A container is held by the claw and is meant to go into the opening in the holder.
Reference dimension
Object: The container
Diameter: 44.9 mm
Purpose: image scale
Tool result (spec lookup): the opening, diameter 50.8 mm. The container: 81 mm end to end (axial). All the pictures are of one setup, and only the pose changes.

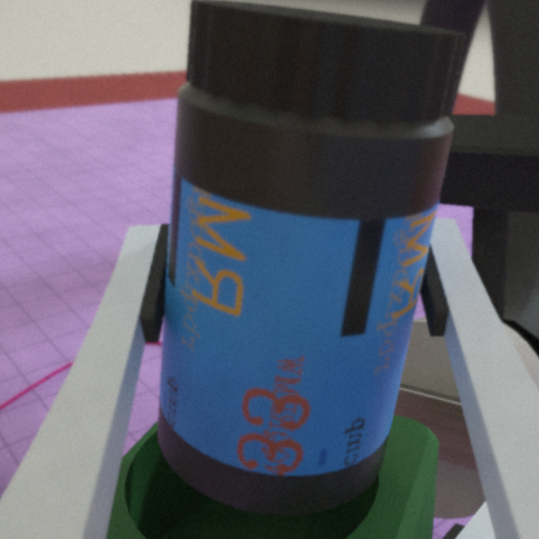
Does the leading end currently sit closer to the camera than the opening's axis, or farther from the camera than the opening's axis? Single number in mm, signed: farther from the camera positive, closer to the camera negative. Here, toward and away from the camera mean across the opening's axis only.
+0.5

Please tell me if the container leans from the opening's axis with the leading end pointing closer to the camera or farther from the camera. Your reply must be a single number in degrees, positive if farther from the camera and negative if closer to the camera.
+1

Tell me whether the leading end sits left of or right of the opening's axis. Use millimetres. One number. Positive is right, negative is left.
+3.9

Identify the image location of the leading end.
[270, 438]

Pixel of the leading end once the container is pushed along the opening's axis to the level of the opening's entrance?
[272, 465]

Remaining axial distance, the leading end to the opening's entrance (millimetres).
6.8 mm

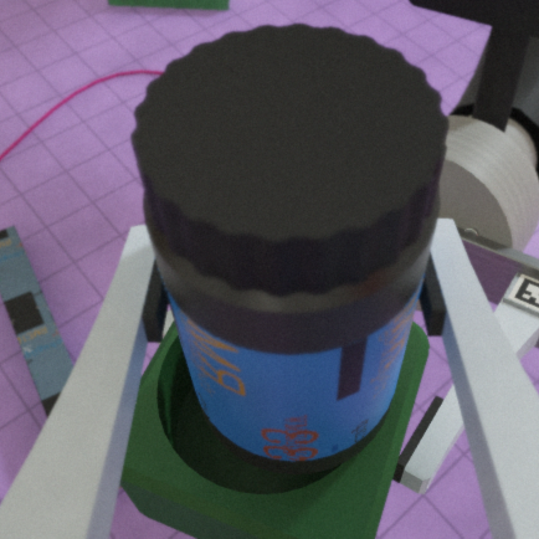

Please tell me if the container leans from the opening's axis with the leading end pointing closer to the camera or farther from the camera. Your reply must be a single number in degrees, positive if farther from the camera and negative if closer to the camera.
0

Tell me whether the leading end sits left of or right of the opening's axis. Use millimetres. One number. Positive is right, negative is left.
+6.8

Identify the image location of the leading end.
[295, 379]

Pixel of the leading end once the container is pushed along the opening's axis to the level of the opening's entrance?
[295, 381]

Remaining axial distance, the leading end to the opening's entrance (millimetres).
0.9 mm

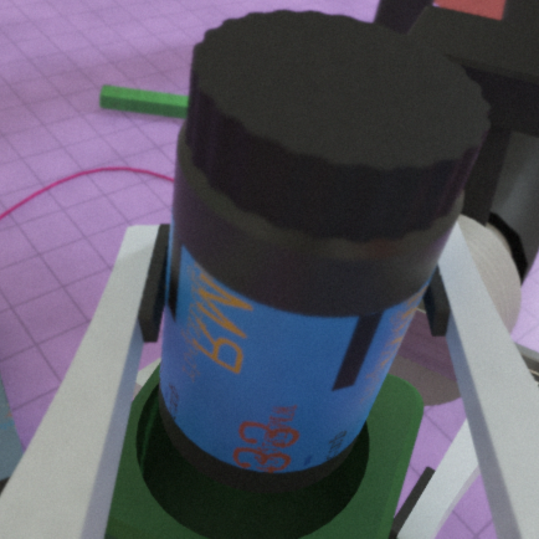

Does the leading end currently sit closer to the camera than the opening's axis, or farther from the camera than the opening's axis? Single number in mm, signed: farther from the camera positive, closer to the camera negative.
+5.5

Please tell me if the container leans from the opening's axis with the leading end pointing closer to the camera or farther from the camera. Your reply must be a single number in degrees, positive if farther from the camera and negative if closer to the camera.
+2

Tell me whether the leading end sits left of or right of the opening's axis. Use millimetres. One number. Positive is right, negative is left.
+0.9

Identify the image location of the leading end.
[260, 400]

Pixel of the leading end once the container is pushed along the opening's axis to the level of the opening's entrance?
[259, 409]

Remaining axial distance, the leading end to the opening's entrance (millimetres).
3.5 mm

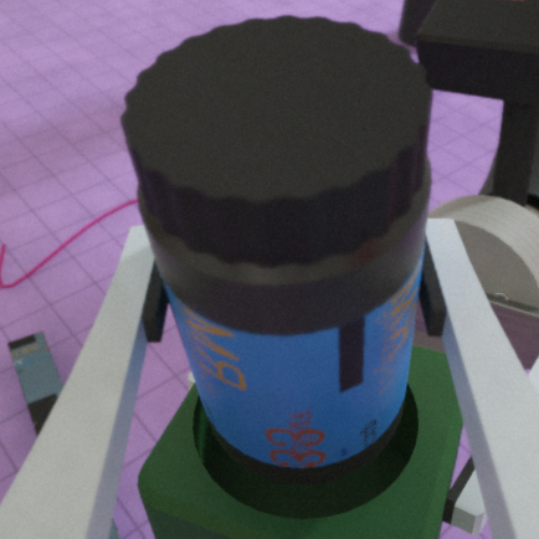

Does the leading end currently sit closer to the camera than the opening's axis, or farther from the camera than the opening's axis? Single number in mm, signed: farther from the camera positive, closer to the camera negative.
+3.3

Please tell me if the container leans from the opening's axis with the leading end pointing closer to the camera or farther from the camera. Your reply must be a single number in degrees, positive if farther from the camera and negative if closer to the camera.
+9

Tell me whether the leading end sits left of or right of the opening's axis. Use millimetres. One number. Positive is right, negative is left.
+0.2

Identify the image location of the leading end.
[304, 391]

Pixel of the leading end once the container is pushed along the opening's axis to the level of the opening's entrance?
[304, 400]

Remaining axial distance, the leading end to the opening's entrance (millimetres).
3.3 mm

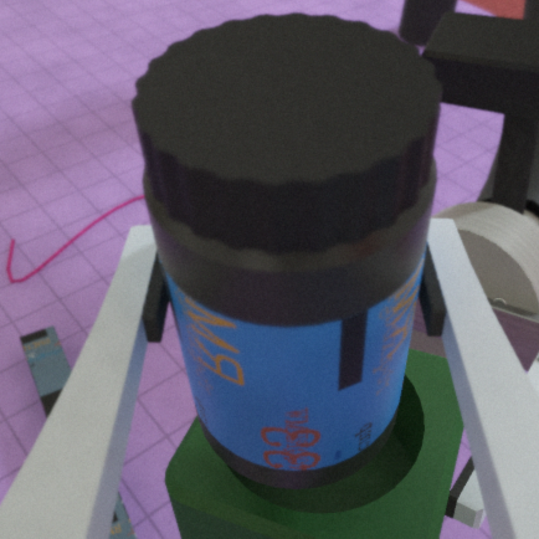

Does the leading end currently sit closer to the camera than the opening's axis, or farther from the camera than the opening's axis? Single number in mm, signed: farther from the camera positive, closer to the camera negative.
-4.8

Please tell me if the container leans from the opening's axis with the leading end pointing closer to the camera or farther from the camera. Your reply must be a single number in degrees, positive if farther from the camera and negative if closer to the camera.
+6

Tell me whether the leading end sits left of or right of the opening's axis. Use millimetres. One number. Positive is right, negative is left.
-4.9

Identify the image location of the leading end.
[297, 395]

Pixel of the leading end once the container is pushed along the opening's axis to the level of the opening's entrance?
[298, 431]

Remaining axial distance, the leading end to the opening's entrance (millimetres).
13.6 mm

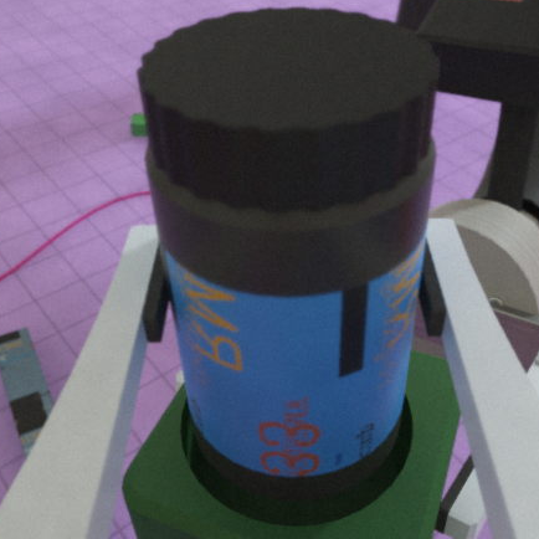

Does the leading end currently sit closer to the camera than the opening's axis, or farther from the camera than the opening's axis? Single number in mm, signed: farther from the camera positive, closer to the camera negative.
0.0

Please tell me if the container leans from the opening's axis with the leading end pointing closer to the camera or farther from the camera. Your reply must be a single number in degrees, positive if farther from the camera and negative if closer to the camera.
0

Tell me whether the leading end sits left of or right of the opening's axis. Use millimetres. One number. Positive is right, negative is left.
0.0

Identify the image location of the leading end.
[296, 410]

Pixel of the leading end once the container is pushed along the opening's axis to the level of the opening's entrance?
[296, 415]

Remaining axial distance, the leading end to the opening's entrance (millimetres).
1.8 mm

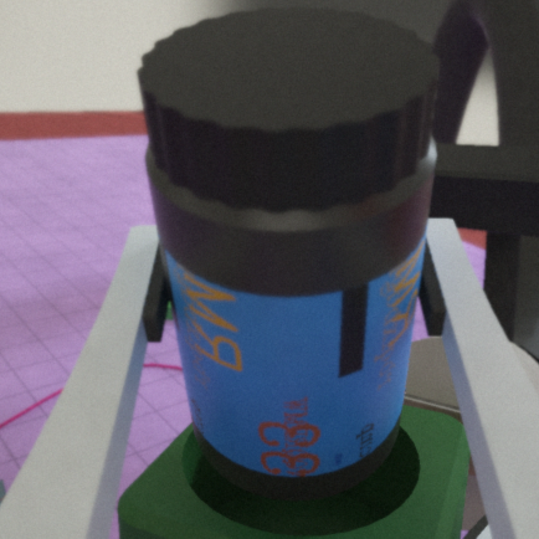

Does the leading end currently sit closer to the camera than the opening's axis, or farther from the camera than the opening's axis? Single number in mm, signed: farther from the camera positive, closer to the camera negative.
+3.9

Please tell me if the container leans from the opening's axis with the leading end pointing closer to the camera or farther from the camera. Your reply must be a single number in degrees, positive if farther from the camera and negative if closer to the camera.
+21

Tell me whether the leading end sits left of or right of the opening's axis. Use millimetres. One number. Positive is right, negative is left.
-1.2

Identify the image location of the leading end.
[296, 410]

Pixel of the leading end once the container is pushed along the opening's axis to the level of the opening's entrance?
[295, 440]

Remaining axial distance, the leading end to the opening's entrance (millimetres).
7.5 mm

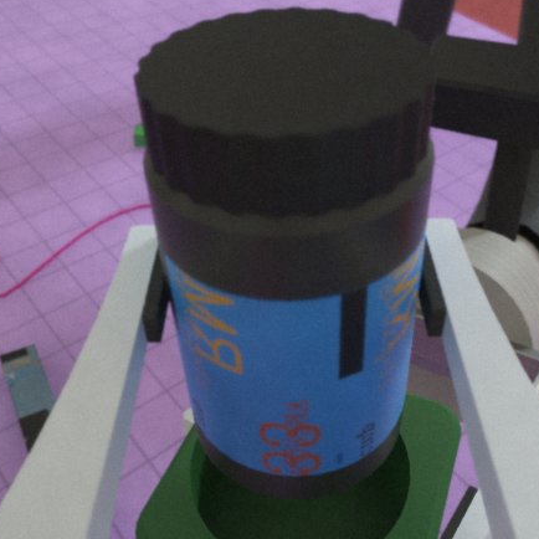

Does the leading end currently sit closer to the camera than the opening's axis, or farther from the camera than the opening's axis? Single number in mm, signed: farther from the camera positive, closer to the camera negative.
+2.6

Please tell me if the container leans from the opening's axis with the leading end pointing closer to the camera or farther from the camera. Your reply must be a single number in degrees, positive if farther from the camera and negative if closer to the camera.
0

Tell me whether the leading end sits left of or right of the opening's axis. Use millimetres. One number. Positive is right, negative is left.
-0.1

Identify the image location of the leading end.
[297, 408]

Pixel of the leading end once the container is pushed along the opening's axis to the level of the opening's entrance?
[298, 451]

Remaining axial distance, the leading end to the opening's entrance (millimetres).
16.6 mm
